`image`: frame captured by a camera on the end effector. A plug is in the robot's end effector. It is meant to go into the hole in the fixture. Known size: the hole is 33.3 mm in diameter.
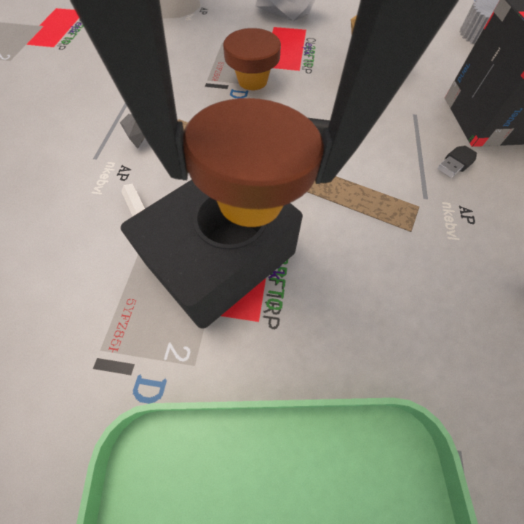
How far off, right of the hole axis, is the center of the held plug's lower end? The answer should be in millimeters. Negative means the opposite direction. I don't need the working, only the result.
9.4
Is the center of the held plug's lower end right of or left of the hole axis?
right
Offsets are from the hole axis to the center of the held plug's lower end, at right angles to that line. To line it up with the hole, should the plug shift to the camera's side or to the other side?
the other side
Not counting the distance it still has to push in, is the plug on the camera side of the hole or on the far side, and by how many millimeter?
On the camera side, 14.0 mm.
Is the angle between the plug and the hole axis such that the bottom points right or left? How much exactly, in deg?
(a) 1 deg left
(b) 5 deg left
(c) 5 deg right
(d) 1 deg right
b
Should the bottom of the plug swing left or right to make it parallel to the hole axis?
right
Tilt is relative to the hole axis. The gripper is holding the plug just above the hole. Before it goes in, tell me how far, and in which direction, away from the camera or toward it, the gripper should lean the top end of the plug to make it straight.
5 degrees, toward the camera
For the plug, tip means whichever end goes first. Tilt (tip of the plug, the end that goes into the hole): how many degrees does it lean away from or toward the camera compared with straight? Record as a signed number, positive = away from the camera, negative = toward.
-5°
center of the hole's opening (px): [230, 216]
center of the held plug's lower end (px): [250, 203]
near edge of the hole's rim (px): [232, 244]
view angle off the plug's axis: 44 deg
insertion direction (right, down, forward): [-0.01, 0.47, 0.88]
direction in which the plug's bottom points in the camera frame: [-0.08, 0.55, 0.83]
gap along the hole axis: 26.2 mm
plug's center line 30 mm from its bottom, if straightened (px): [247, 142]
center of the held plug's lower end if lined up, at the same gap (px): [225, 179]
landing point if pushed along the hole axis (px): [251, 237]
